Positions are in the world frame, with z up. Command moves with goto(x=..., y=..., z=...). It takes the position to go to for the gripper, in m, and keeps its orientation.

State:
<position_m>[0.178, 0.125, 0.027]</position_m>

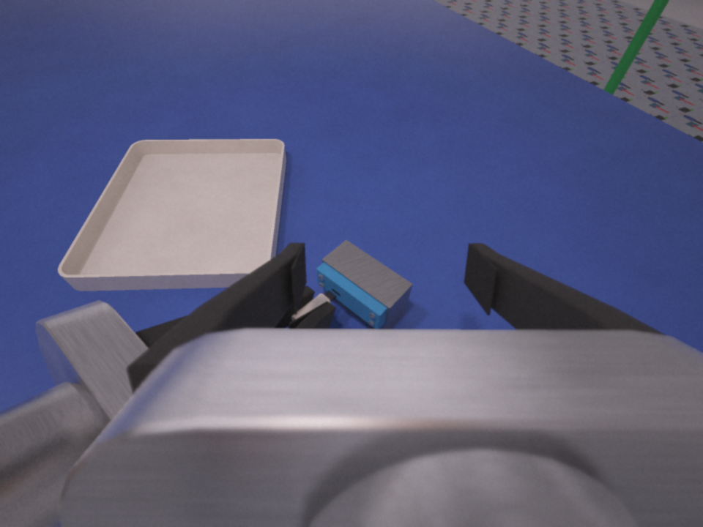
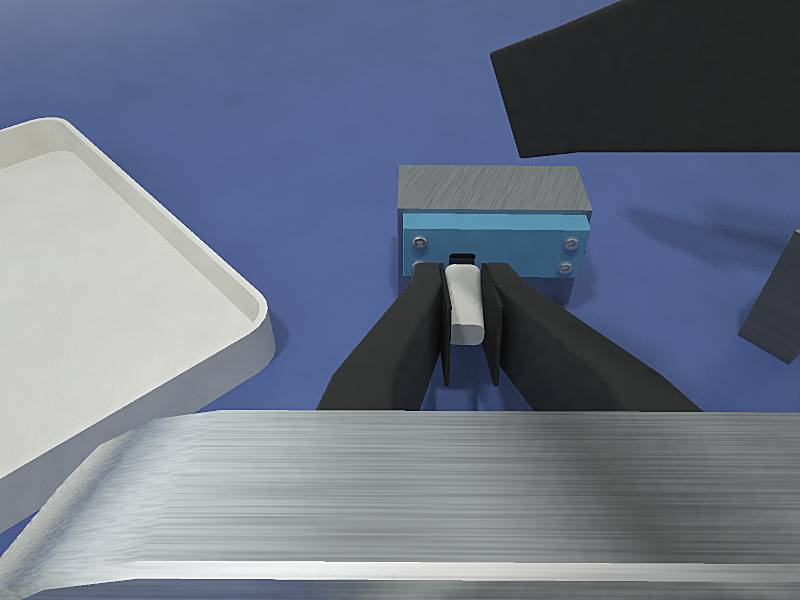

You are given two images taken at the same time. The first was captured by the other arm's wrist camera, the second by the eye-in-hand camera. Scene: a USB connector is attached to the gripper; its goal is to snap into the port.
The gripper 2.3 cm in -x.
goto(x=0.155, y=0.125, z=0.027)
